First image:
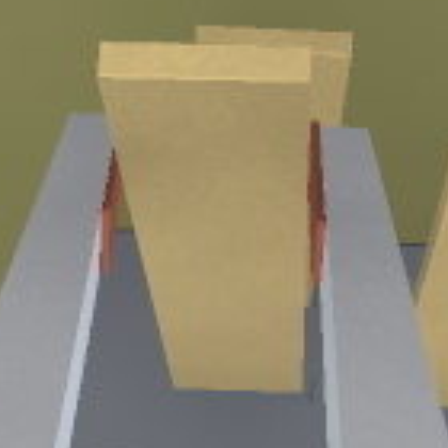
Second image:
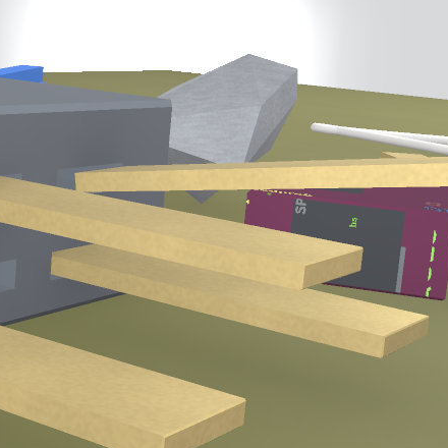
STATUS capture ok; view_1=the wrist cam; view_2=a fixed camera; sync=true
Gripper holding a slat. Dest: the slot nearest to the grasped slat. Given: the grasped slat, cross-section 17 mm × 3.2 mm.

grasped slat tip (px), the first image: [238, 379]
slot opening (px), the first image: [244, 381]
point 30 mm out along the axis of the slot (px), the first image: [256, 280]
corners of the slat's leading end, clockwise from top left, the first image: [175, 365], [302, 369], [302, 392], [174, 388]
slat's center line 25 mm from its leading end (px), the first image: [233, 326]
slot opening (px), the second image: [90, 180]
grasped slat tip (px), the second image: [102, 178]
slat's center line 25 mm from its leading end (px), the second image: [230, 175]
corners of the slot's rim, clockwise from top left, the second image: [57, 169], [122, 162], [120, 189], [55, 198]
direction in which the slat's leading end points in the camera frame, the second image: [-0.83, 0.00, 0.55]
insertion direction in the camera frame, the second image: [-0.79, -0.17, 0.58]
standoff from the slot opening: 1.9 mm
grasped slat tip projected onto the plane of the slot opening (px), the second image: [93, 177]
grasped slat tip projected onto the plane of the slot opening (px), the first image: [238, 384]
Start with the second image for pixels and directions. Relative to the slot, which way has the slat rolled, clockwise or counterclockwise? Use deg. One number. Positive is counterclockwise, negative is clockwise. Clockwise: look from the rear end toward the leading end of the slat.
0
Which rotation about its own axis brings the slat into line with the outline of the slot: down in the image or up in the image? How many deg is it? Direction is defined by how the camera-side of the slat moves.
0 deg
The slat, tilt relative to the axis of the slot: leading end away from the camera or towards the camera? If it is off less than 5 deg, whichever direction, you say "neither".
neither
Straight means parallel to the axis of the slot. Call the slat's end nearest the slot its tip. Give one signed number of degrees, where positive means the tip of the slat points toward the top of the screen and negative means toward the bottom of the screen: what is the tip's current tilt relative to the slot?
-10
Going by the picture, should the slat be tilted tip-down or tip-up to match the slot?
tip-up
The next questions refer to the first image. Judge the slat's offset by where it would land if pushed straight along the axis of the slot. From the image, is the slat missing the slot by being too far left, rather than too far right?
Yes
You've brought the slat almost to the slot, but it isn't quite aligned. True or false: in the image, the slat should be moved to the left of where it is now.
False
